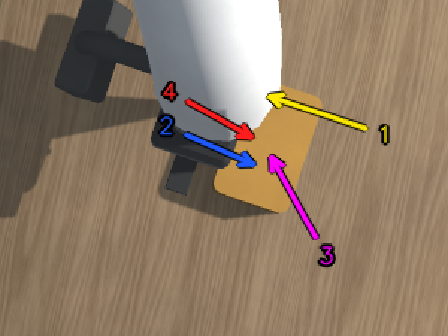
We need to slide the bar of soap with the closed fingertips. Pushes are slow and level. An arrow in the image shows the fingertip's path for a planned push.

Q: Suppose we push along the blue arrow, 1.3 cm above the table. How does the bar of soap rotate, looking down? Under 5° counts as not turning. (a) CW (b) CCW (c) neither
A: b
